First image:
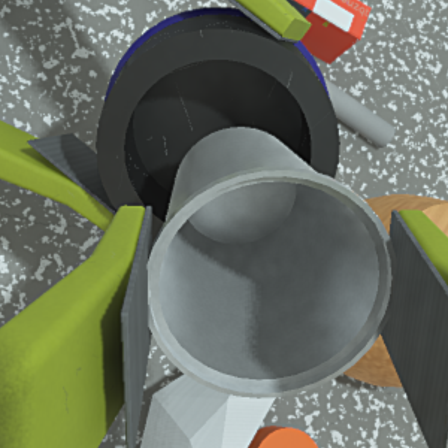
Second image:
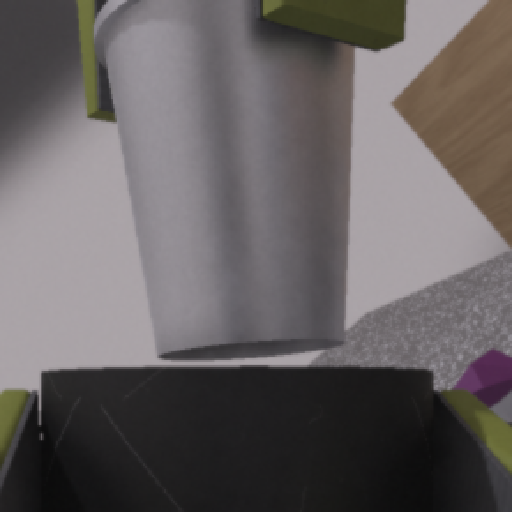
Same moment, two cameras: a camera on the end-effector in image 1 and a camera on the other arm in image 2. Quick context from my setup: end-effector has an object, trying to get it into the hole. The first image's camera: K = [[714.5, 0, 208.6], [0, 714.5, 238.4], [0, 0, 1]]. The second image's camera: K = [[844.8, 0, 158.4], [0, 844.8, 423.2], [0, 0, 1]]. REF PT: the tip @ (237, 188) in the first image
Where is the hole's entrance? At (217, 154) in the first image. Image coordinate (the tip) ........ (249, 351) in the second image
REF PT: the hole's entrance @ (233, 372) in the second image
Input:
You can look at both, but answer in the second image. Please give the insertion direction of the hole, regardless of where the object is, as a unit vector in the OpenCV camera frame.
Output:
[0.00, 1.00, 0.03]
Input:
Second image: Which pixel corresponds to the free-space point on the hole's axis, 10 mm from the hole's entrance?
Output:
(233, 303)
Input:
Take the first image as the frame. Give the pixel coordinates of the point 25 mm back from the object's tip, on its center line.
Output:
(251, 231)
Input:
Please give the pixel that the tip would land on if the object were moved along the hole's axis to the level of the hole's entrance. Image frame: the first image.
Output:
(237, 183)
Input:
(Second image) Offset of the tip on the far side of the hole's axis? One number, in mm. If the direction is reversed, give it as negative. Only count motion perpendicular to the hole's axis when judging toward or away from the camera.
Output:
8.1
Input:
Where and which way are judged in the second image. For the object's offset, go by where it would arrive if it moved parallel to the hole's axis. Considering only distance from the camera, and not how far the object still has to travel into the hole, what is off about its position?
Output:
It is too far from the camera
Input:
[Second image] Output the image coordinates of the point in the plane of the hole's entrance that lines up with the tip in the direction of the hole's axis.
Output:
(249, 373)
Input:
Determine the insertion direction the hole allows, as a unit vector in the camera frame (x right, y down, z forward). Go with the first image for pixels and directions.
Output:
[0.00, -0.43, 0.90]
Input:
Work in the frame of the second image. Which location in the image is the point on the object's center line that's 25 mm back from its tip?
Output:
(238, 190)
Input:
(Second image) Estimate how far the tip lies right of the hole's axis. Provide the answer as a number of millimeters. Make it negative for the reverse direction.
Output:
2.5
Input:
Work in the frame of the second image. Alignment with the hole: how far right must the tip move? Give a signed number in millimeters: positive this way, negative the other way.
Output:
-2.5
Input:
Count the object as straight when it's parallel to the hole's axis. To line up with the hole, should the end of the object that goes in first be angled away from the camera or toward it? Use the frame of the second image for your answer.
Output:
away
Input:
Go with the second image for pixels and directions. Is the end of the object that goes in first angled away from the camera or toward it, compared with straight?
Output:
toward
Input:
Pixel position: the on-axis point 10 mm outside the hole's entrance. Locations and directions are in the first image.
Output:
(218, 168)
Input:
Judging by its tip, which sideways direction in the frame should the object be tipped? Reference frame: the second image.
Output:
Left
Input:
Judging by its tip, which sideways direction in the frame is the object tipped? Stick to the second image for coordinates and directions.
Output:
Right
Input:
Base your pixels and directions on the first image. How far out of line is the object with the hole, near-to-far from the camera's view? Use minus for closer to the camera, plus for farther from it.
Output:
+7.4 mm
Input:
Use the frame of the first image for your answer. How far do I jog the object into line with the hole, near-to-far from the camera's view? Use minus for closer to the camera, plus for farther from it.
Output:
-7.4 mm
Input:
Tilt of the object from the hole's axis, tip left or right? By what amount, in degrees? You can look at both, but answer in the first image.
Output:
4 deg left
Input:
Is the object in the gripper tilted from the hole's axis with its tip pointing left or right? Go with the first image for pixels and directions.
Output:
Left
